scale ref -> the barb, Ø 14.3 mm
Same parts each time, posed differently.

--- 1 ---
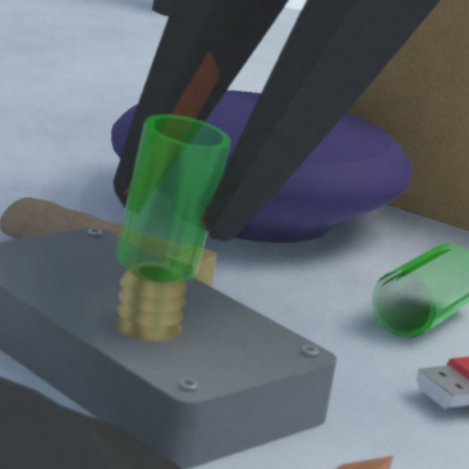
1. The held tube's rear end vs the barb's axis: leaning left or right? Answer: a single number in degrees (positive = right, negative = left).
6
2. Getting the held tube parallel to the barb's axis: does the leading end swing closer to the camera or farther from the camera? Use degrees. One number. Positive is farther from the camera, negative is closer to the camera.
-3
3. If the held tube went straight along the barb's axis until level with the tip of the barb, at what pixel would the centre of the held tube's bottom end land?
(155,272)

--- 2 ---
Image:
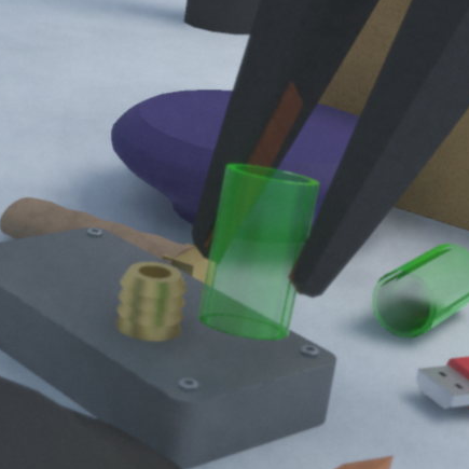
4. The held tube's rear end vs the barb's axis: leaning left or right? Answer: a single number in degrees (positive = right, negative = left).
3
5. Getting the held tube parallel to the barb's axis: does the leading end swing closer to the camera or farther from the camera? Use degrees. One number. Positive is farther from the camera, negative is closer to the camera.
10
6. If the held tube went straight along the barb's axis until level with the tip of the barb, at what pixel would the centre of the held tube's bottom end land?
(241,334)

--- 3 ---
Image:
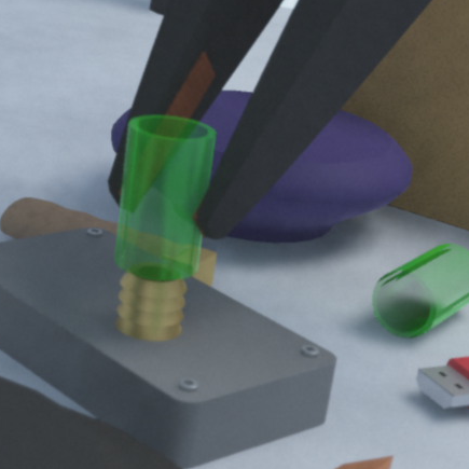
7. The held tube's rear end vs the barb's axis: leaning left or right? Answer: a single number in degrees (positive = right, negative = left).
0
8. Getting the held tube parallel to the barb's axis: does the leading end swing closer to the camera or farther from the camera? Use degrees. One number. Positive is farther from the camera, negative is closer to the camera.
0
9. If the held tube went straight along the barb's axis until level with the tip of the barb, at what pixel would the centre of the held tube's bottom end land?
(155,271)

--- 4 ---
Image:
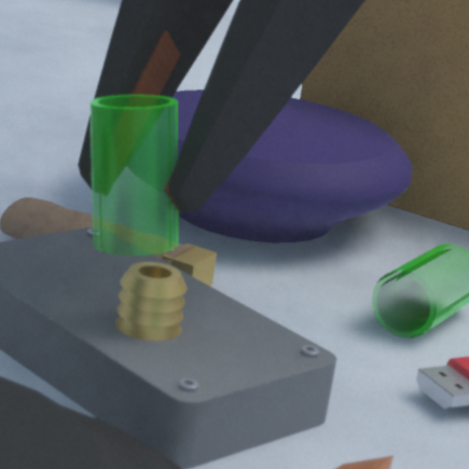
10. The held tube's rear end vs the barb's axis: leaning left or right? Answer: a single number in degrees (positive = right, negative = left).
-7
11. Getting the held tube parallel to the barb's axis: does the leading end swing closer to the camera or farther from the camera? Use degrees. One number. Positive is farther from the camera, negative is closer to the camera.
5
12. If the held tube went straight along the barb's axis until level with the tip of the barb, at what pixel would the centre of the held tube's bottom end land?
(132,273)

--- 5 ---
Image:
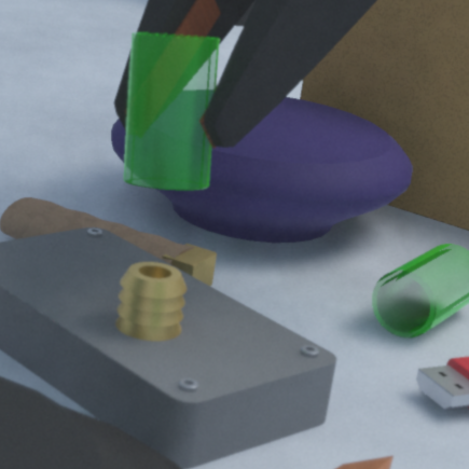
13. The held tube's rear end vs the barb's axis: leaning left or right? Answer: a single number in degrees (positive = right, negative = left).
-3
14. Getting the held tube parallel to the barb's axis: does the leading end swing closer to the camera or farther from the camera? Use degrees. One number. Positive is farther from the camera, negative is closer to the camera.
10
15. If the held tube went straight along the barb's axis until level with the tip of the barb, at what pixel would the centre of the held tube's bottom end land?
(155,272)

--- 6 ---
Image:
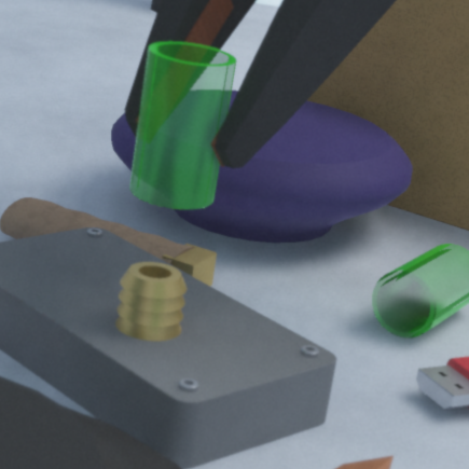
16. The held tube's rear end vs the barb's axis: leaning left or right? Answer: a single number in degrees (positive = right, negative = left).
2
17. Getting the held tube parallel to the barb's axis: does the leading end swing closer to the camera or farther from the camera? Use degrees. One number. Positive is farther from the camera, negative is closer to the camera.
-1
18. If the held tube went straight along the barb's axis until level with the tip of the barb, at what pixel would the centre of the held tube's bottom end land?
(162,268)

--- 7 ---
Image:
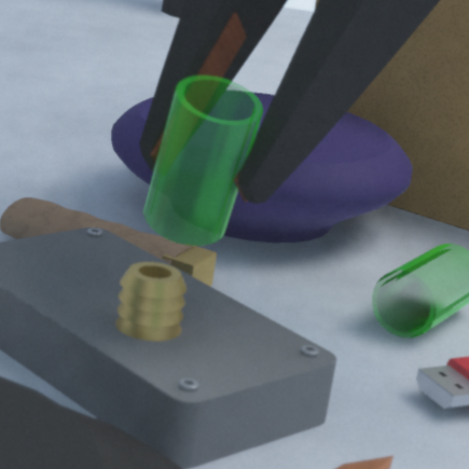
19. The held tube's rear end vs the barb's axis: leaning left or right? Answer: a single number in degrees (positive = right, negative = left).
7
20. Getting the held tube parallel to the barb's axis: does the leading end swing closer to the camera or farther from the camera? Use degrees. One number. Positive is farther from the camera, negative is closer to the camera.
-16
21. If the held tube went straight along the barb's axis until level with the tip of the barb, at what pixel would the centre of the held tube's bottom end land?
(177,269)

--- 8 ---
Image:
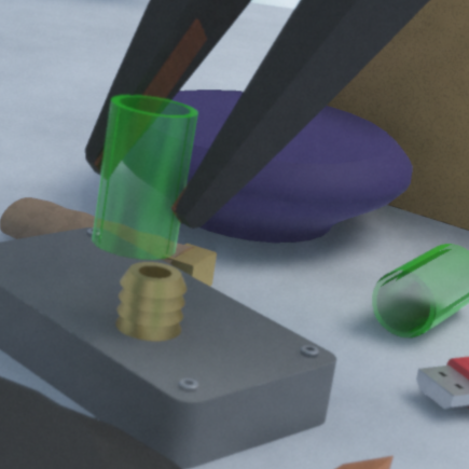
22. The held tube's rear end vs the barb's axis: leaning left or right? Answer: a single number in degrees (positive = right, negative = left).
2
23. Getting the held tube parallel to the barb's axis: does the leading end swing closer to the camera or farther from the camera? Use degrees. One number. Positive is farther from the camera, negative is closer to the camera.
3
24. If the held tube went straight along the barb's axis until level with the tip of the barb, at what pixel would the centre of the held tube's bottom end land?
(130,270)
